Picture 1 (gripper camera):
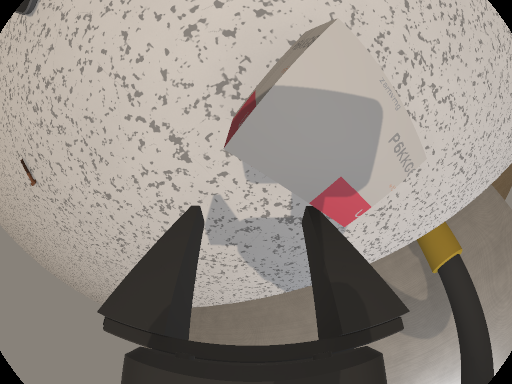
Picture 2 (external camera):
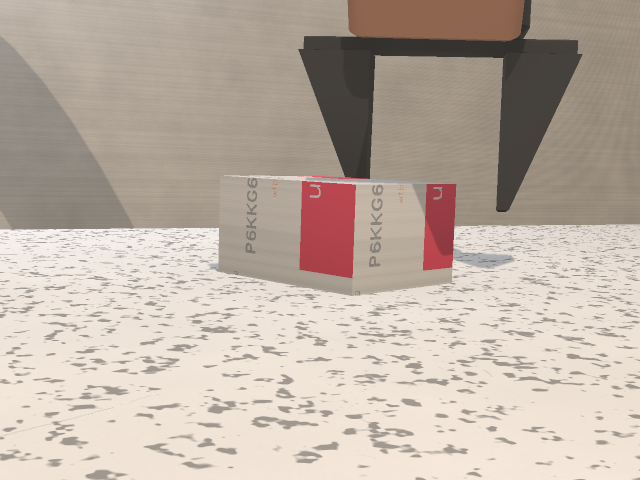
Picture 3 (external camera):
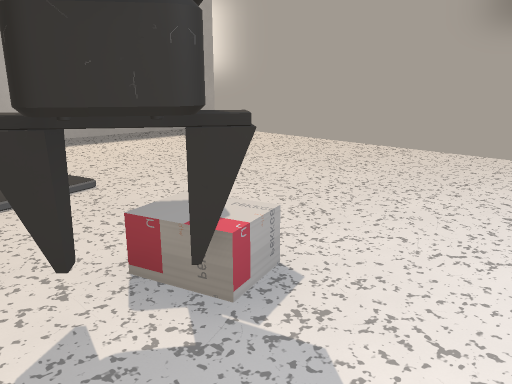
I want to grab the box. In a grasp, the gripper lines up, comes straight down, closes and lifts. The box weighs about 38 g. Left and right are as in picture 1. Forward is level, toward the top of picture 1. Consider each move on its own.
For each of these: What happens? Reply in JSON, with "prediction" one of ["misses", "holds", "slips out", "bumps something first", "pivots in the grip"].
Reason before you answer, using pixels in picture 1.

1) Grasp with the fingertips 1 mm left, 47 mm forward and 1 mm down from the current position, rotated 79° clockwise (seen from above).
Open fingertips: (234, 58) and (262, 183)
Their height above the table: 25 mm
Way in: clear.
The fingers overlap it by 13 mm from their tips.
They meet a corner or a slope.
That's too steep for friction to hold.
Answer: {"prediction": "slips out"}

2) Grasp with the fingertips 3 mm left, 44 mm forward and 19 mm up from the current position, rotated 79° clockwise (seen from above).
Open fingertips: (216, 69) and (257, 221)
Their height above the table: 45 mm
Way in: clear.
Between the pads: nothing. They close 7 mm short of it.
Answer: {"prediction": "misses"}
